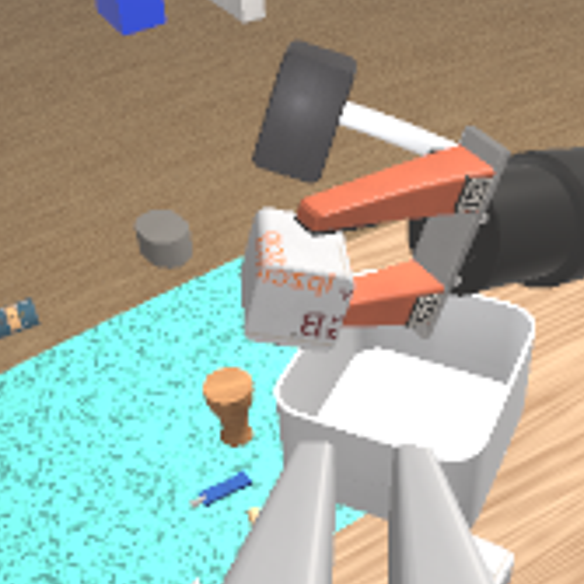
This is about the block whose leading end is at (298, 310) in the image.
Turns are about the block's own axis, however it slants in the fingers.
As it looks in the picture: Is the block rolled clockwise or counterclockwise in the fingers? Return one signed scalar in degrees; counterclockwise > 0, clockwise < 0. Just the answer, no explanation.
1
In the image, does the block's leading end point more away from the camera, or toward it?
toward
